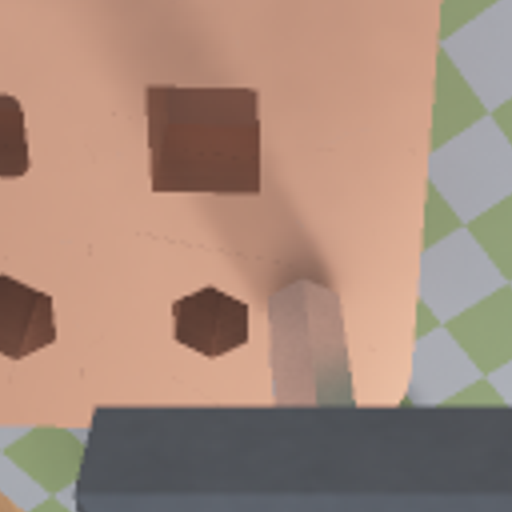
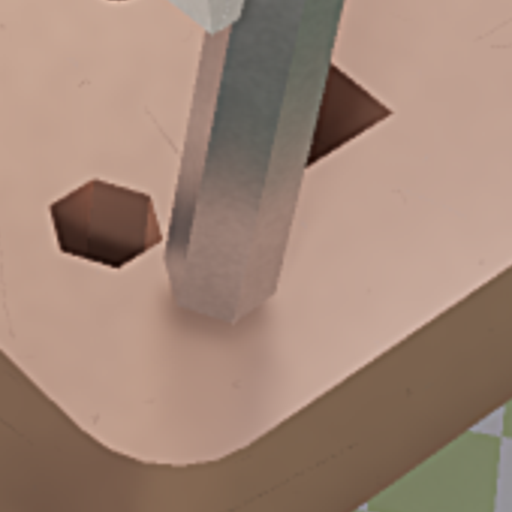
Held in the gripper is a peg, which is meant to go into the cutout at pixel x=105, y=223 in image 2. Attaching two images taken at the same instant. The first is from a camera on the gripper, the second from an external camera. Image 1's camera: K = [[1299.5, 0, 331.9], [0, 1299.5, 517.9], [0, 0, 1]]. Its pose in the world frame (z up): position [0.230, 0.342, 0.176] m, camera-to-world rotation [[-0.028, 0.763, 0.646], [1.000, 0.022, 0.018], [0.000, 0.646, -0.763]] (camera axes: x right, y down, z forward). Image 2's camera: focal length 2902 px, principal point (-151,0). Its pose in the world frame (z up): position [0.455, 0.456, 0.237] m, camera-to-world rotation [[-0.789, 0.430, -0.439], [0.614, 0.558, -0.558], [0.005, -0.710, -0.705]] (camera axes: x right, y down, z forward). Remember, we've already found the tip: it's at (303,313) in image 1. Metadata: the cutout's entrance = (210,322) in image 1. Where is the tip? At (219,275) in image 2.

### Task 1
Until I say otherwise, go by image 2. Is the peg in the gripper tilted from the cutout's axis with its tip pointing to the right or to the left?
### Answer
Left
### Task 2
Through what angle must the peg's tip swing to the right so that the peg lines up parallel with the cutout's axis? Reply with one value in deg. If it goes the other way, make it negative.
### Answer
+2
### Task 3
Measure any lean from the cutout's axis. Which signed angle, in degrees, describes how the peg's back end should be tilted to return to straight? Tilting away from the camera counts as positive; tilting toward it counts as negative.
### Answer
+4°
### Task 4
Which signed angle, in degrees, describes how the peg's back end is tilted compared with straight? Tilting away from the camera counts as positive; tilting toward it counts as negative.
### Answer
-4°
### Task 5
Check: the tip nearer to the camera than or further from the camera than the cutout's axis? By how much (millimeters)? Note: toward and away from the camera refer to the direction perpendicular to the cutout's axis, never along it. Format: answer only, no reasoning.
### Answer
6.2 mm nearer
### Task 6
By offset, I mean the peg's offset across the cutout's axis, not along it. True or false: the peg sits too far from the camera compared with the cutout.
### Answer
False
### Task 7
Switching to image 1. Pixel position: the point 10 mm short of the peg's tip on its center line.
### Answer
(308,357)
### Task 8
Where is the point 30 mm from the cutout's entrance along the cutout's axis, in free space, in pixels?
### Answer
(192,459)
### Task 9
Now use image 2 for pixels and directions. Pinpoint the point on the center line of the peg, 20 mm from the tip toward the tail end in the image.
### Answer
(246,144)
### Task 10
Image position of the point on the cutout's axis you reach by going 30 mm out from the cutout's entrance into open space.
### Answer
(128,1)
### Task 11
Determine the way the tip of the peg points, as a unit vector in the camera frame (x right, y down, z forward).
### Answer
[-0.02, 0.65, 0.76]
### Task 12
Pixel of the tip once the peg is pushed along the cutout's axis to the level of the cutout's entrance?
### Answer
(217,288)
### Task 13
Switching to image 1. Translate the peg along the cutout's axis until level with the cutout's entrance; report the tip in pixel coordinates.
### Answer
(304,306)
